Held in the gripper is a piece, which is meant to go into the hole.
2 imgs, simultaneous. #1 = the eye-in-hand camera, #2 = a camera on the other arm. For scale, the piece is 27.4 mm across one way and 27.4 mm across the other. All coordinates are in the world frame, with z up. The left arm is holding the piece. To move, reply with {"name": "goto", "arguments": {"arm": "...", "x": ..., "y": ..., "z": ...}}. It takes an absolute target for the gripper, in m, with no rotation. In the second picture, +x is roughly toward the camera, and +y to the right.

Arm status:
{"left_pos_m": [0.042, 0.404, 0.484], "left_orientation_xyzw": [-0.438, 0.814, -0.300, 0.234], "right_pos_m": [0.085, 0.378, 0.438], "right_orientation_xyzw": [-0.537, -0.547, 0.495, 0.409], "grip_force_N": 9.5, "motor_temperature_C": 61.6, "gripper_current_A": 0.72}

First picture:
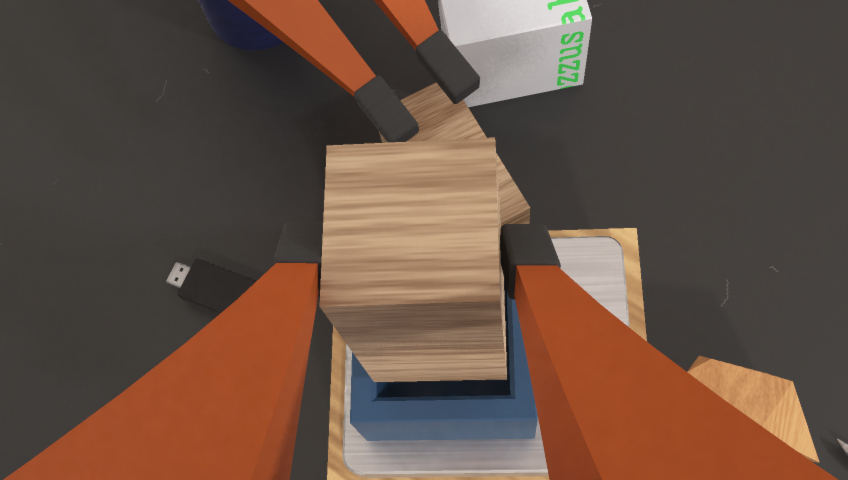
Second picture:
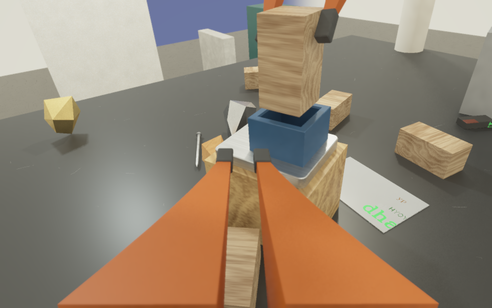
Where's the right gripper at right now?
[0.085, 0.378, 0.438]
